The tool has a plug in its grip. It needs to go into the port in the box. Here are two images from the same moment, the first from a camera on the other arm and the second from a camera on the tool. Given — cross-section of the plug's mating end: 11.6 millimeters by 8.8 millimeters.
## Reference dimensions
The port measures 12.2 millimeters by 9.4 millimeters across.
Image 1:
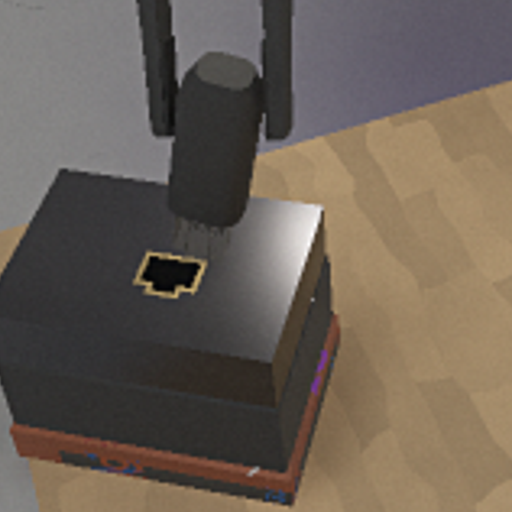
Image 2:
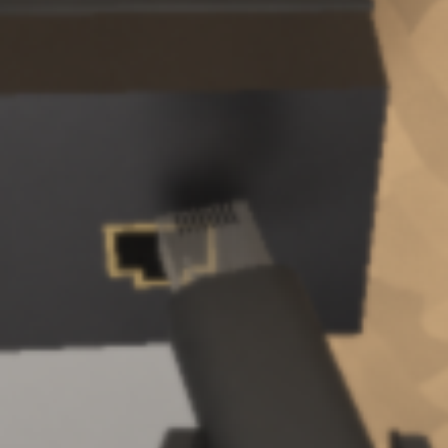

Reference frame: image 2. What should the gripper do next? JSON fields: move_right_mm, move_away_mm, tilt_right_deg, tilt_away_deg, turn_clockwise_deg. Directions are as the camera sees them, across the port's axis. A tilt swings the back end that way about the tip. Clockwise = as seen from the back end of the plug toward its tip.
{"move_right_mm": -5.5, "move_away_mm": 6.6, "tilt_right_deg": -12, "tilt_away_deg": 0, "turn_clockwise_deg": 1}
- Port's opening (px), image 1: [170, 272]
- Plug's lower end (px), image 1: [201, 244]
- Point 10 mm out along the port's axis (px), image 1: [164, 242]
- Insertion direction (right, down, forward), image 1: [0.02, 0.76, 0.64]
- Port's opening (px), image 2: [161, 249]
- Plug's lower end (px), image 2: [202, 226]
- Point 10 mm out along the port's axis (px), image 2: [163, 303]
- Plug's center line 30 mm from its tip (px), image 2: [268, 399]
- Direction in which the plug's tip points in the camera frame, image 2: [-0.33, -0.73, 0.60]
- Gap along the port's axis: 3.0 mm
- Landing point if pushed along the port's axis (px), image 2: [200, 211]
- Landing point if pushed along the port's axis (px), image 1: [203, 253]
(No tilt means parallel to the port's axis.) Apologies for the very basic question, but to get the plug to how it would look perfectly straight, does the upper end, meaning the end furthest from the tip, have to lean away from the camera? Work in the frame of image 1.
Yes
